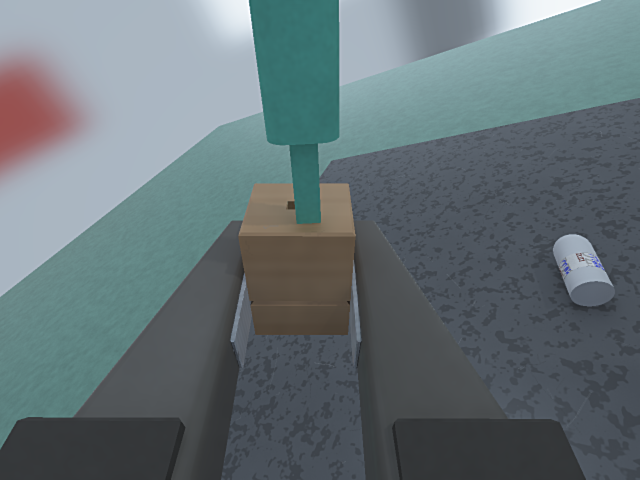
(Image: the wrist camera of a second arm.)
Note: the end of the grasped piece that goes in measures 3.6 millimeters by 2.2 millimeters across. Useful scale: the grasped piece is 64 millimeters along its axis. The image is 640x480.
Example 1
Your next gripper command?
Swing the grasped piece's tail end 2 degrees to the right, pivoting on its tip. Turn it 2 degrees clockwise, as seen from its tail end. Shift the grasped piece 1.4 mm to the left and 4.3 mm further from the camera. Then slide it straight in.
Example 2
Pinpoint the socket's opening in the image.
(299, 205)
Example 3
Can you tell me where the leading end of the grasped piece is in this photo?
(308, 219)
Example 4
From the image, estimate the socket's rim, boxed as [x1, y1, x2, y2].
[286, 201, 311, 209]
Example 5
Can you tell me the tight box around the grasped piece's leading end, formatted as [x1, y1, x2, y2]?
[296, 214, 321, 224]
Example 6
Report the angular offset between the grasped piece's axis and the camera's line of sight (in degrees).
56 degrees
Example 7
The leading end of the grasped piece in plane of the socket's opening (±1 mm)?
yes
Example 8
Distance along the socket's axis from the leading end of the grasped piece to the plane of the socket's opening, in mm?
0.2 mm
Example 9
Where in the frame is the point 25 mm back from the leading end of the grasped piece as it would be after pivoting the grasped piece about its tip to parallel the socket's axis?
(304, 24)
